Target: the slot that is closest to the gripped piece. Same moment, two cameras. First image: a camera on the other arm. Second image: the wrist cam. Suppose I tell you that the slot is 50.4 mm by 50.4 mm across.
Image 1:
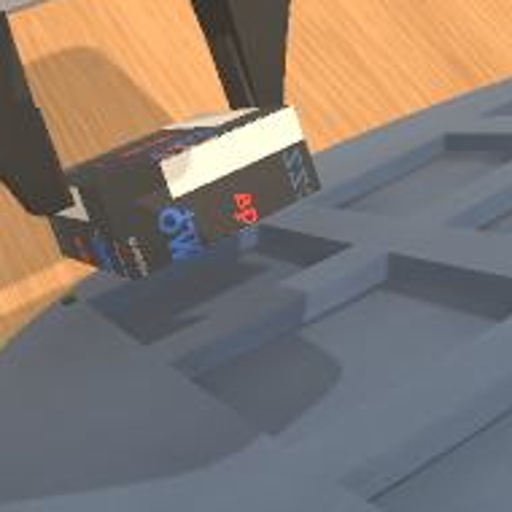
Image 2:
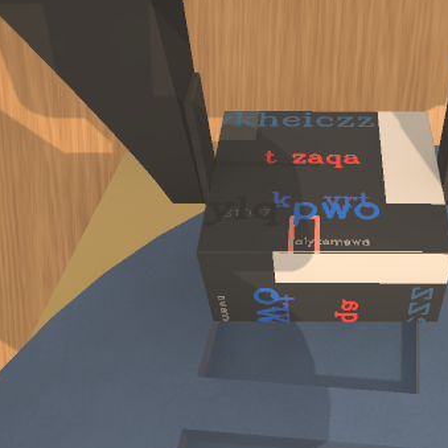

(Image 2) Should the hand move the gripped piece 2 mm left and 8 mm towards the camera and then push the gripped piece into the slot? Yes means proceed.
No. Roll the gripped piece 5 degrees clockwise, as seen from its tail end. Then make that move, and push it straight in.

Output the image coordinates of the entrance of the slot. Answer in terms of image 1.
(209, 276)

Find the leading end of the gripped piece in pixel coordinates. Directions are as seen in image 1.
(185, 225)

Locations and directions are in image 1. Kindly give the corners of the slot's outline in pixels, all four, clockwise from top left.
(84, 301), (258, 222), (354, 244), (144, 346)

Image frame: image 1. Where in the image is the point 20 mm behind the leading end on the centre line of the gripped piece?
(155, 147)

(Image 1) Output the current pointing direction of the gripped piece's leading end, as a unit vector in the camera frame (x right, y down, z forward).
[0.33, 0.94, 0.06]

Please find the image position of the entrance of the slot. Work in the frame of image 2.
(318, 301)

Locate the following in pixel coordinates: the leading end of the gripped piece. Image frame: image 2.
(325, 245)

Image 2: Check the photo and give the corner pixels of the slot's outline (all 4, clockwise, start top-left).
(237, 228), (418, 240), (419, 394), (196, 376)

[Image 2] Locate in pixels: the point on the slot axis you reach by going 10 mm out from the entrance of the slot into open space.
(317, 273)

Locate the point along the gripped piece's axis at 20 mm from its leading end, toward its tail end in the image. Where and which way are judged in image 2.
(325, 174)

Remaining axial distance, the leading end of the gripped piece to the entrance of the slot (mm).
11 mm

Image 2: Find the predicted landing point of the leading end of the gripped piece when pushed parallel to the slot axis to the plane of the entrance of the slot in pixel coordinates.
(325, 278)

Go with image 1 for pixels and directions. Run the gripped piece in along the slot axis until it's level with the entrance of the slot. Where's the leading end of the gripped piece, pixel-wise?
(201, 269)

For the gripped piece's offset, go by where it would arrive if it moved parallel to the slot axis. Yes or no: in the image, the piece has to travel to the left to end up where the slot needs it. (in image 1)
No

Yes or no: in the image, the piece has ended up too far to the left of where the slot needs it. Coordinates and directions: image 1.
Yes
